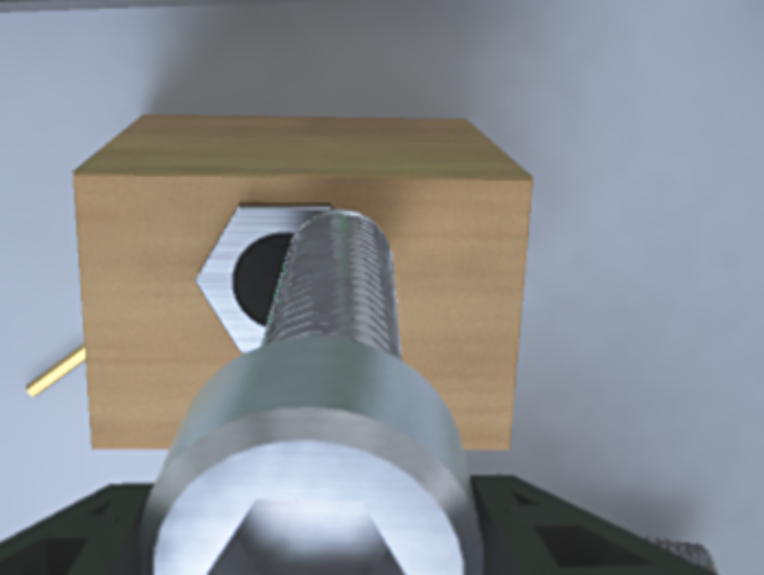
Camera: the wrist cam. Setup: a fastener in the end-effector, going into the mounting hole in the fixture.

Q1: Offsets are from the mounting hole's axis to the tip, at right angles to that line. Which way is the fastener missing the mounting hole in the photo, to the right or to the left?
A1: It's missing it to the right.
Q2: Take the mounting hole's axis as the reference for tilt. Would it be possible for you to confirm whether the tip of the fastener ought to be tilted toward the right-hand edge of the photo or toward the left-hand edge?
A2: It ought to be tilted toward the left-hand edge.
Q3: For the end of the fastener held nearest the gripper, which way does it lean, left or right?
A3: left
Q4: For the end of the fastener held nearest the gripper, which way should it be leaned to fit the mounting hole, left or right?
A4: right
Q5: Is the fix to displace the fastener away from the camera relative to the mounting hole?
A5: Yes
